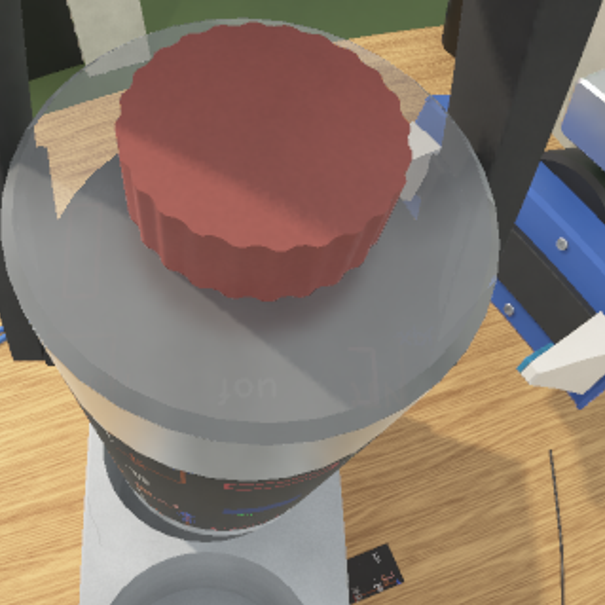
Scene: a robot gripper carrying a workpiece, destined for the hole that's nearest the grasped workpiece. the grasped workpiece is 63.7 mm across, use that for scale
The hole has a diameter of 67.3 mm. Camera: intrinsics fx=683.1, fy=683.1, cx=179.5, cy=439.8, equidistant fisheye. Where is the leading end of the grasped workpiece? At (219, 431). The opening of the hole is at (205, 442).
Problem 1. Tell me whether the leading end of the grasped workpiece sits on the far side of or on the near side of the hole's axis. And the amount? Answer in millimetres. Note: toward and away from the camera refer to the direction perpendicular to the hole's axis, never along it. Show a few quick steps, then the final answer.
Leading end at (219, 431), hole at (205, 442)
Gap along the axis ≈ 15.2 mm
Pushed straight in, it lands at (218, 451)
Its miss has a component of 8.0 px to the near side
Scale that way ≈ 2.81 px/mm
Offset = 8.0 / 2.81 = 2.8 mm
=> Near side, 2.8 mm
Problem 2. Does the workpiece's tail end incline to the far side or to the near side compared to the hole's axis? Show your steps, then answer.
If it were straight, the workpiece would be seen about 25° from end-on
It's seen about 13° from end-on
Its tail end leans 25 - 13 = 12° to the near side, so its leading end points to the far side
=> Near side
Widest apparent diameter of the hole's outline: 204 px
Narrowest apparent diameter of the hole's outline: 186 px
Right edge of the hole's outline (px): (307, 449)
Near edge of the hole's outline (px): (198, 541)
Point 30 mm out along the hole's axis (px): (207, 400)
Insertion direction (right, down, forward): [0.02, 0.41, 0.91]
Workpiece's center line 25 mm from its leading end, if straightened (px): (222, 392)
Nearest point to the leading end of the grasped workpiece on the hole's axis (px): (206, 422)
